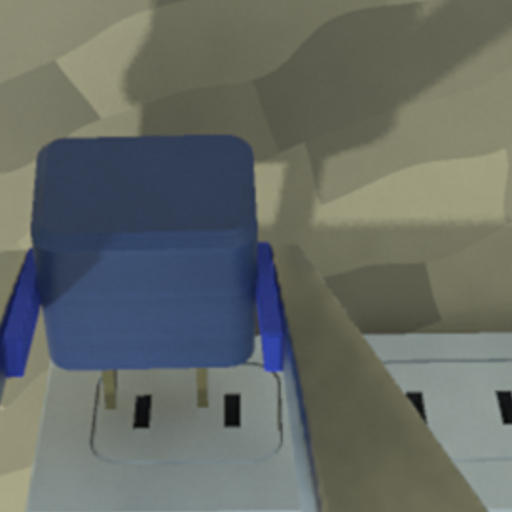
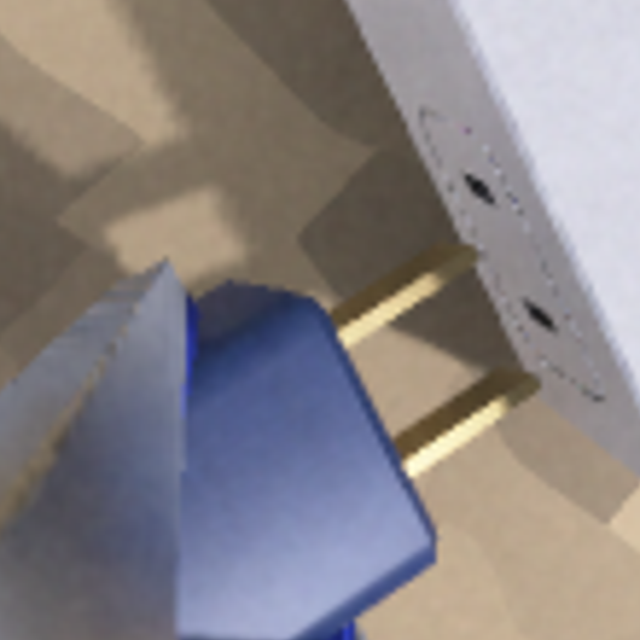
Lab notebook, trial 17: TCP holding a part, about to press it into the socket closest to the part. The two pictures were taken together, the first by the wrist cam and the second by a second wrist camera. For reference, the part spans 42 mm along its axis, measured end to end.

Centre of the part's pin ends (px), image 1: (157,391)
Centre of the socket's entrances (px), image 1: (187,411)
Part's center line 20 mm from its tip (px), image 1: (151,301)
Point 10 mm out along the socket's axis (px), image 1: (184,356)
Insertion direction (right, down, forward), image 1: [0.03, 0.83, 0.55]
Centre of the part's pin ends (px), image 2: (492,313)
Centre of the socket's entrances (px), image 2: (509,252)
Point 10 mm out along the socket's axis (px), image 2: (408,309)
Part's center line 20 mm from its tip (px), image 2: (307,435)
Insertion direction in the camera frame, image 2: [0.87, -0.49, 0.10]
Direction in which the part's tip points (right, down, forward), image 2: [0.79, -0.52, 0.32]
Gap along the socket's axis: 3.5 mm
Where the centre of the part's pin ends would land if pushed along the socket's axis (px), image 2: (527,293)
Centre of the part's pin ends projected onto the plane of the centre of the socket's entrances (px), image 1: (158,410)
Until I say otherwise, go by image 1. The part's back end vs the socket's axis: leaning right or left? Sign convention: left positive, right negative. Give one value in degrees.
0
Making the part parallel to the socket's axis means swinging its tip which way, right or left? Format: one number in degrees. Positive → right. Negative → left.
0
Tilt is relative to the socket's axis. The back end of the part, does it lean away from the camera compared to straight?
No
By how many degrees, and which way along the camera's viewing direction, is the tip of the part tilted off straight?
13° away from the camera
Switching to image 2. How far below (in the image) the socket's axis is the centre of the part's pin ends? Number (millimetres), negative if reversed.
+3.8
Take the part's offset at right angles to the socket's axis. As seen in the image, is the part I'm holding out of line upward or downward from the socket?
downward
